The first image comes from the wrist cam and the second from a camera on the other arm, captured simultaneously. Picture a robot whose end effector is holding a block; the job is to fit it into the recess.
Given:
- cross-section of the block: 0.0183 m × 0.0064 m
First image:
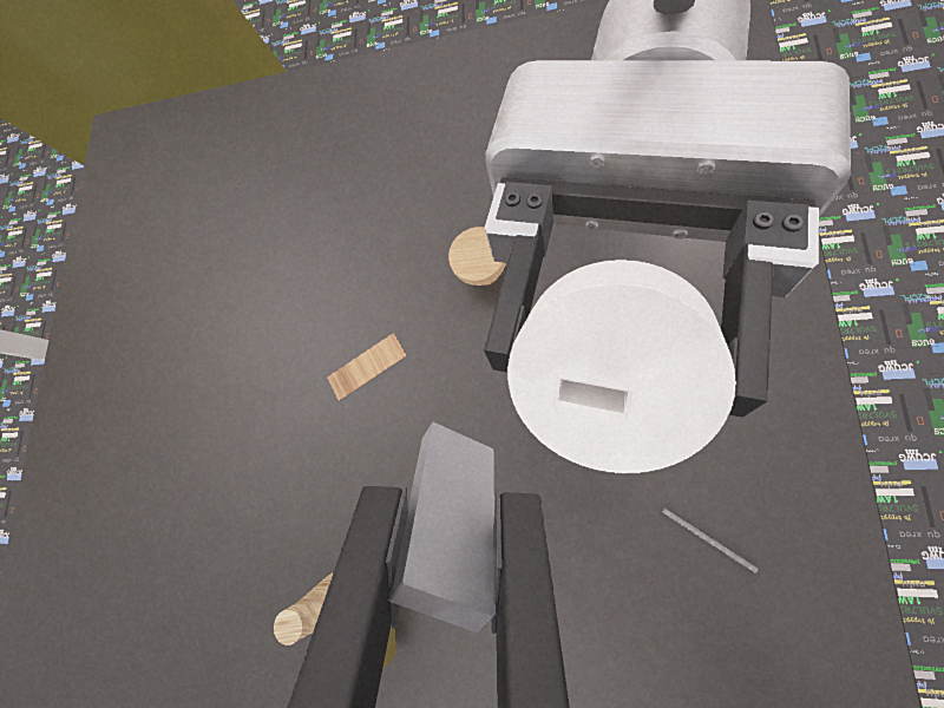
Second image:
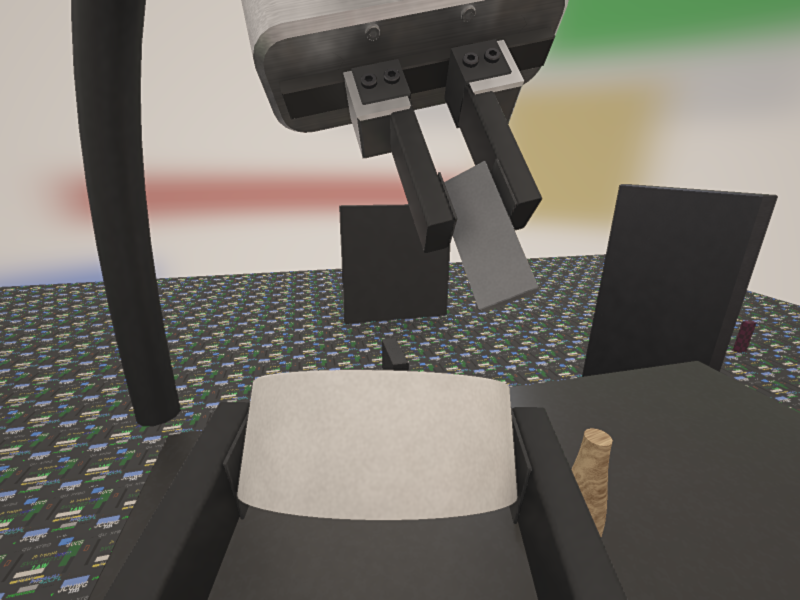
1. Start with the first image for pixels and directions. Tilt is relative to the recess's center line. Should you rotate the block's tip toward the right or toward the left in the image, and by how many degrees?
Toward the right, 16.2°
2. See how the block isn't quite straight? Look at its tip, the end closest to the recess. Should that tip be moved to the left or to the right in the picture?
Right
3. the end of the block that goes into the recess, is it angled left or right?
left
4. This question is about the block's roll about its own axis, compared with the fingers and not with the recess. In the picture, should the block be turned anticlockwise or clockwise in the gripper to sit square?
anticlockwise
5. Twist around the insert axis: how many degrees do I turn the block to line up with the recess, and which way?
26.5°, counterclockwise
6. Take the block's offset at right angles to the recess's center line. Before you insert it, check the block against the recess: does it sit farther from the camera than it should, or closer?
Farther
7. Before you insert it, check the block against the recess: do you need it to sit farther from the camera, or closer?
Closer
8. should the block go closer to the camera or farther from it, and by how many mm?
closer to the camera, 11.5 mm
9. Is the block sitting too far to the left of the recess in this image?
Yes
